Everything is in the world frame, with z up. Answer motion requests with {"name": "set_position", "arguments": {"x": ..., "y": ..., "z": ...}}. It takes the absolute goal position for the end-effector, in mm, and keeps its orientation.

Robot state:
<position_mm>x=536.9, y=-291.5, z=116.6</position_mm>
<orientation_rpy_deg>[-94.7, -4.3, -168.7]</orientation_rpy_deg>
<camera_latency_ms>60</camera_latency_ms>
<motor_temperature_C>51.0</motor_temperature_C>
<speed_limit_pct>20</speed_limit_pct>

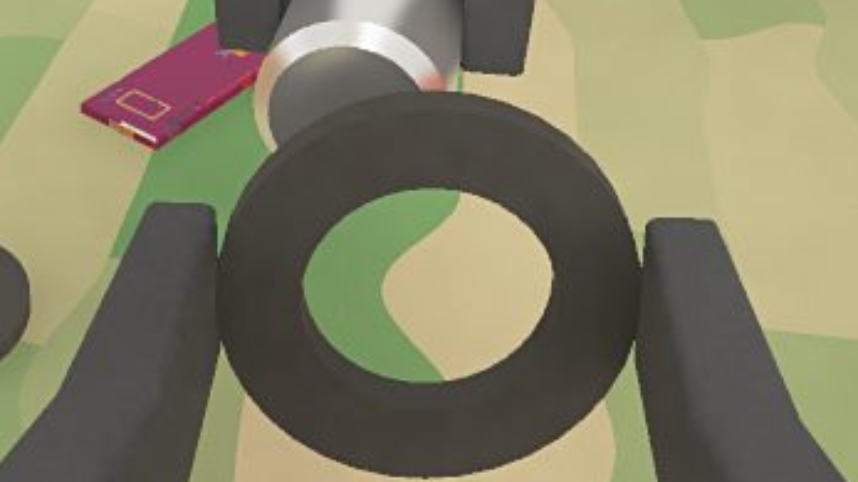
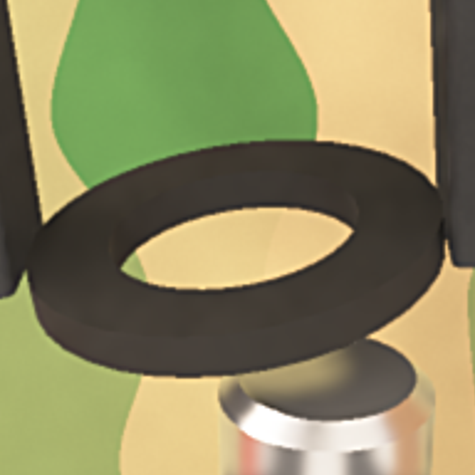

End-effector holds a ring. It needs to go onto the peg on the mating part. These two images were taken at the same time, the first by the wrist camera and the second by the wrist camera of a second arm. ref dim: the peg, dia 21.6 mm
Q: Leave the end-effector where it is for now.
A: {"name": "set_position", "arguments": {"x": 536.9, "y": -291.5, "z": 116.6}}
